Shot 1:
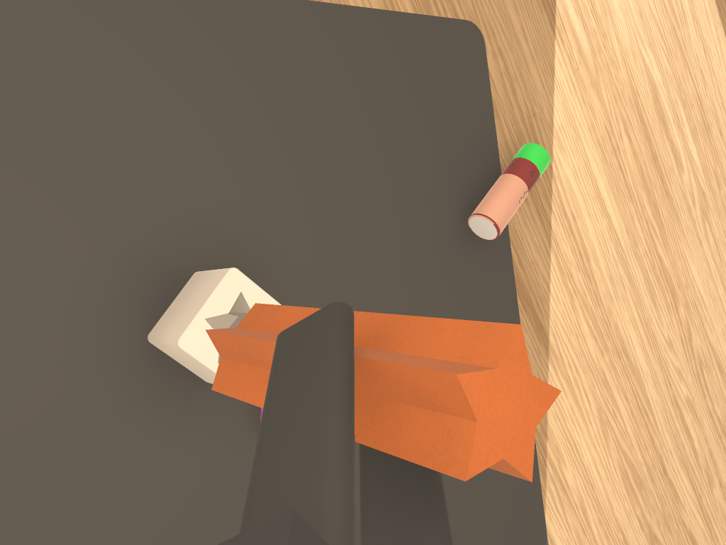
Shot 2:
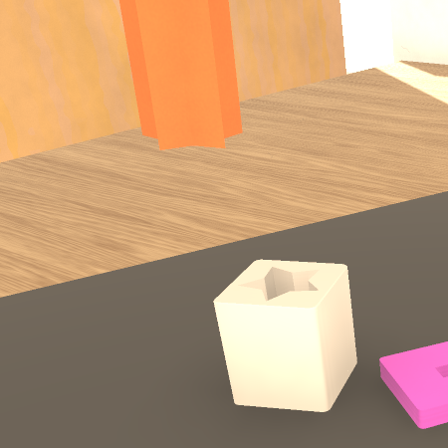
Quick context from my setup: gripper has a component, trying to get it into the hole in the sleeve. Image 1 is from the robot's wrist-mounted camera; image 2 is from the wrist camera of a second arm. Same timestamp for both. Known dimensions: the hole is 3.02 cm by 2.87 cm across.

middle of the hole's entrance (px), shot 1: [240, 330]
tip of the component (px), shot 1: [246, 352]
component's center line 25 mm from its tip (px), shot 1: [287, 361]
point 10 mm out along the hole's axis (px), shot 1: [250, 331]
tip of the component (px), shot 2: [193, 138]
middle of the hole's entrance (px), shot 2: [283, 282]
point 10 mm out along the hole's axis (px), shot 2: [279, 255]
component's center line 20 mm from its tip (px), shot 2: [183, 68]
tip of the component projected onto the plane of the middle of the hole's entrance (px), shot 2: [224, 298]
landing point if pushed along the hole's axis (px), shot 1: [188, 342]
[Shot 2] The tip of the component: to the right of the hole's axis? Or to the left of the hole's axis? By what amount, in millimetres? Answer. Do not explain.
20 mm left
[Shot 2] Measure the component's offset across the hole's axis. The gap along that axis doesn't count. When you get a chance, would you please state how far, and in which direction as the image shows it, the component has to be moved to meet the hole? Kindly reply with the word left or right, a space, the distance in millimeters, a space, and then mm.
right 20 mm
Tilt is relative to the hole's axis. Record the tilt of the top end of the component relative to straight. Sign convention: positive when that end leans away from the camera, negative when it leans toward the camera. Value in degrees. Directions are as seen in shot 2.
-1.5°
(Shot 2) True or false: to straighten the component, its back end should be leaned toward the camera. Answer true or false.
false
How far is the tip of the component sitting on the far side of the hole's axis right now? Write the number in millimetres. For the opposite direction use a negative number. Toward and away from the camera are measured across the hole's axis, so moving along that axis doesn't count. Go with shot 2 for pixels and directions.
-8
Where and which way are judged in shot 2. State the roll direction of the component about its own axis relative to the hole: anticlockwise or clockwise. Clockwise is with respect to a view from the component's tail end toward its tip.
clockwise
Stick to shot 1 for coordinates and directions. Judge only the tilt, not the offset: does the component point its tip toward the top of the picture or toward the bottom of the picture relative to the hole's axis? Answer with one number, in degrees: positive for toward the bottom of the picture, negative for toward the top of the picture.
-1.6
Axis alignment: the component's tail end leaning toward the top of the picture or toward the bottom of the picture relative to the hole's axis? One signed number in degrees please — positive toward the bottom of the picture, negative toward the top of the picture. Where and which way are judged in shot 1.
1.6
